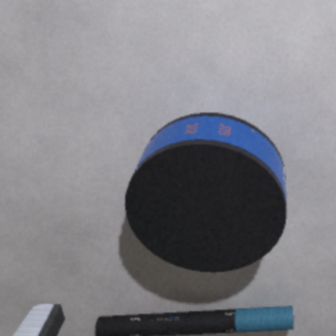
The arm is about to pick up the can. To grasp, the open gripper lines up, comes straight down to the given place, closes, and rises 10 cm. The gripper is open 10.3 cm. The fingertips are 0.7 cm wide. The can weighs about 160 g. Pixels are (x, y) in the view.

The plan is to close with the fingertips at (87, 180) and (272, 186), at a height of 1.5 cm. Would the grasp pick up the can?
No
